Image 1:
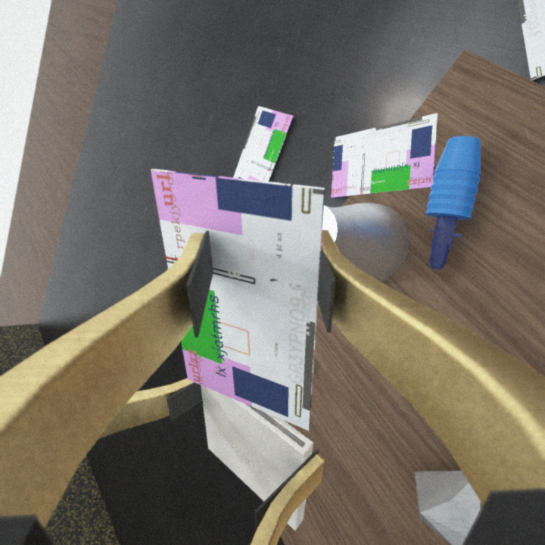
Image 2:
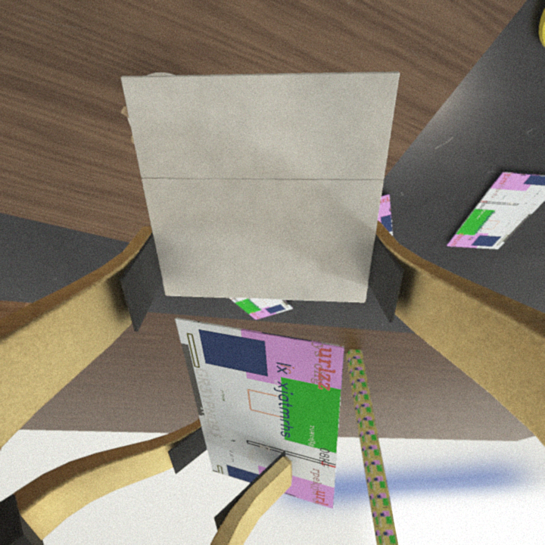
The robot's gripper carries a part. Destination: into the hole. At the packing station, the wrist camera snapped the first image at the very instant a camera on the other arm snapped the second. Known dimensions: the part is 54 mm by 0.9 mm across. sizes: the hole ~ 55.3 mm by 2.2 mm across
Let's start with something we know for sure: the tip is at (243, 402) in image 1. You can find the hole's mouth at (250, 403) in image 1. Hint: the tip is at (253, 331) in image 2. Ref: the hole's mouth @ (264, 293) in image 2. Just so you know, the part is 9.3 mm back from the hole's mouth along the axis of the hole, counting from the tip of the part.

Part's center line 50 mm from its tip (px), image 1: (235, 292)
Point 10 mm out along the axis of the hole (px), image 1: (250, 387)
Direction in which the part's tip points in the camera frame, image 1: [0.01, 0.88, 0.47]
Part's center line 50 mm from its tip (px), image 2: (264, 435)
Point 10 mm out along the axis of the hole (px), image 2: (264, 319)
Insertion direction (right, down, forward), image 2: [-0.01, -0.87, -0.50]
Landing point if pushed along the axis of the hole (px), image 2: (252, 305)
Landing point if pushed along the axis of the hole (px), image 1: (244, 418)
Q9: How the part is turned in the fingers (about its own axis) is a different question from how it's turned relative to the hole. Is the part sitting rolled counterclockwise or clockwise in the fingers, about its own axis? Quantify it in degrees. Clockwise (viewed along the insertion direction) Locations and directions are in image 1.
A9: Clockwise, 29.3°
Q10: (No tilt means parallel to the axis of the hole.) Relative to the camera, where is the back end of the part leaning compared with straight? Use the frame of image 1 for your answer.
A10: Away from the camera
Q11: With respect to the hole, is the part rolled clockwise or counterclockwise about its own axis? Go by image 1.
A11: Counterclockwise
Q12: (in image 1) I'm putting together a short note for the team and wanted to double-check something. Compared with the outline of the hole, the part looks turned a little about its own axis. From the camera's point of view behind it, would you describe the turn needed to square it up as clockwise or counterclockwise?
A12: Clockwise
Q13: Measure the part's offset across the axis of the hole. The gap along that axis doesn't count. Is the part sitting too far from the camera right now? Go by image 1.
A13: No
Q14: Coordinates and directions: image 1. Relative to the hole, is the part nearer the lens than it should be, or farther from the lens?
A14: Nearer
